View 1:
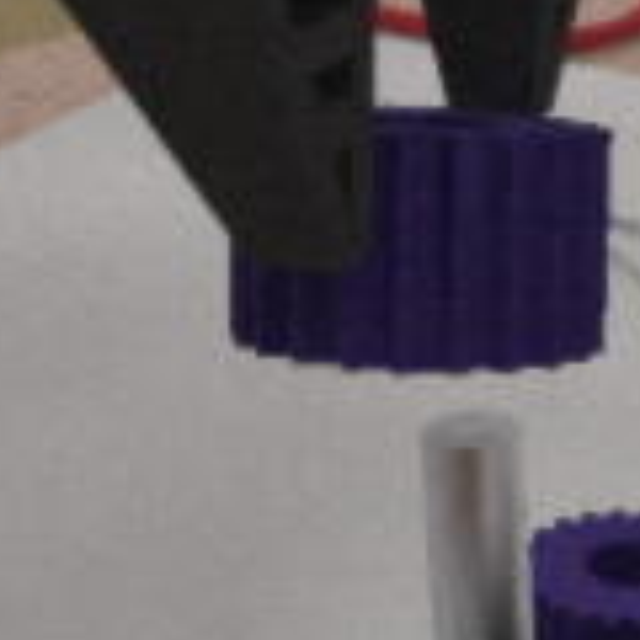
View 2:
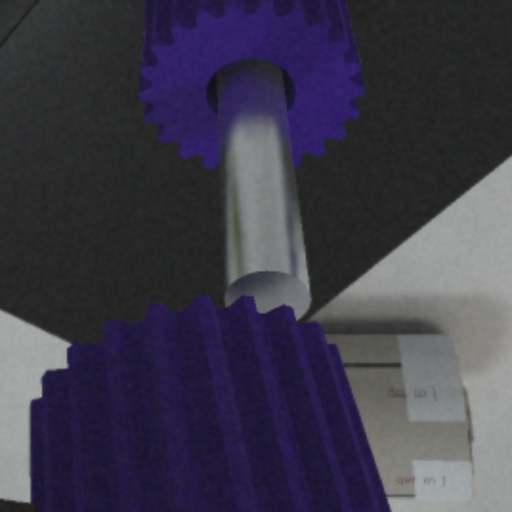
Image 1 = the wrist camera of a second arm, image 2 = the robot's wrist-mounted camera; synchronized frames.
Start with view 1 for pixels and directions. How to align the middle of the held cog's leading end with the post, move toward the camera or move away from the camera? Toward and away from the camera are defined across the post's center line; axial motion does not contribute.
Away
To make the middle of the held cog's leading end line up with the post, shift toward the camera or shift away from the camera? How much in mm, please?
Away, 6 mm
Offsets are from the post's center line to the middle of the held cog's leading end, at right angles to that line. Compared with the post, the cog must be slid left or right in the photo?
Right
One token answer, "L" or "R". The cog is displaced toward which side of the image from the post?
L
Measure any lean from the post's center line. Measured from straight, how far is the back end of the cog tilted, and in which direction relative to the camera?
8.7°, away from the camera
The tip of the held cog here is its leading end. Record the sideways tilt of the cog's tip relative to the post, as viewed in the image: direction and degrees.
Left, 4.4°
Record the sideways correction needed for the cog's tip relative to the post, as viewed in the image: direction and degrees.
Right, 4.4°
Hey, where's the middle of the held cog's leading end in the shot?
[421, 340]
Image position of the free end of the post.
[470, 429]
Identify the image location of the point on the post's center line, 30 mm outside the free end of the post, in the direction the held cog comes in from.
[445, 14]
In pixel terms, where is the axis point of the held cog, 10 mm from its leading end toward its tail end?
[423, 194]
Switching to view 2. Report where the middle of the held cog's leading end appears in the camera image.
[188, 402]
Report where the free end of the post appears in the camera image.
[267, 300]
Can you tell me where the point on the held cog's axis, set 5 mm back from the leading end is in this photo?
[200, 469]
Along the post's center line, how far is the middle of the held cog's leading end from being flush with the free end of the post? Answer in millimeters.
9 mm
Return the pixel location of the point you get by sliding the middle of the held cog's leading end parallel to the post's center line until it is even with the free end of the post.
[189, 298]
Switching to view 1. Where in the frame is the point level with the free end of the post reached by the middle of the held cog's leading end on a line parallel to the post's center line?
[430, 463]
